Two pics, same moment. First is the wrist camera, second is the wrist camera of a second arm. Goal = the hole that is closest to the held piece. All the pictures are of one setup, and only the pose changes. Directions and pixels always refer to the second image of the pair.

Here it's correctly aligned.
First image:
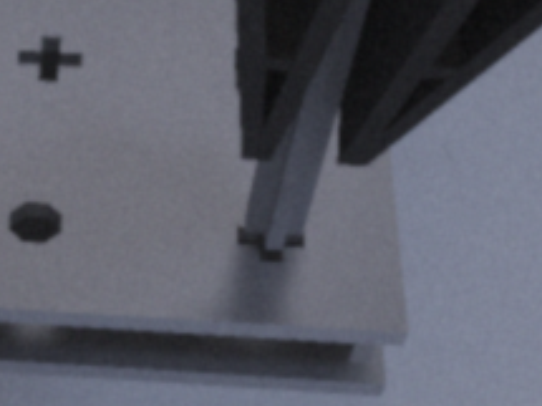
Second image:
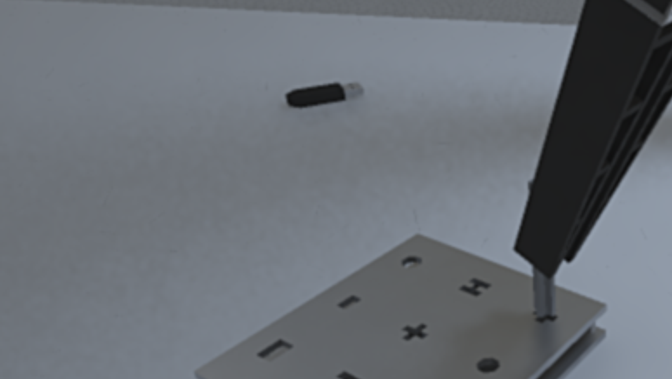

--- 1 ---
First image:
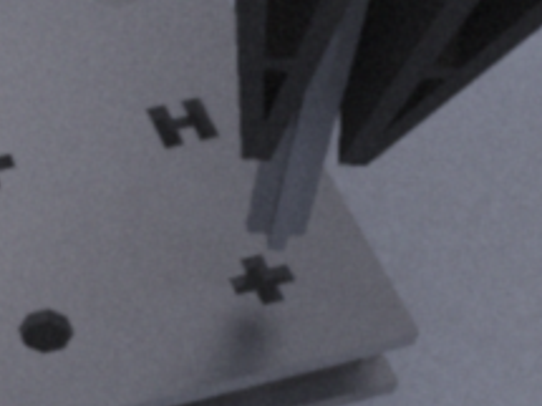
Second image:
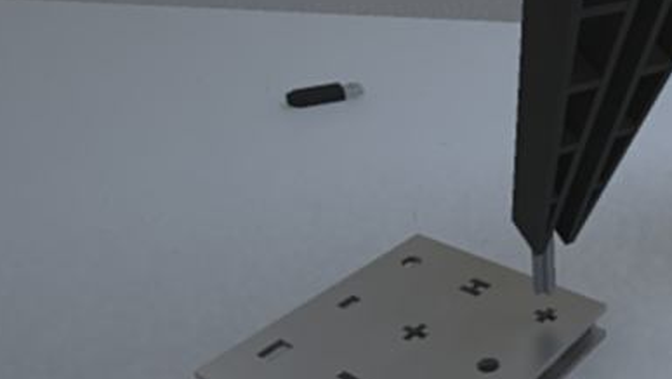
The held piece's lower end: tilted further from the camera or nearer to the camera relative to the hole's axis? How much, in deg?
0 degrees
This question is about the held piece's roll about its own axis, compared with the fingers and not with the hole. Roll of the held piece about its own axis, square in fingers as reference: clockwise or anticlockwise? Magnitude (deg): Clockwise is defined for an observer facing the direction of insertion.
0 degrees
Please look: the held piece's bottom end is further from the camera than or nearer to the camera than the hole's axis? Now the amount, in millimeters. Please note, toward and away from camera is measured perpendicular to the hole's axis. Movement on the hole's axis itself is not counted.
Nearer, 0.1 mm
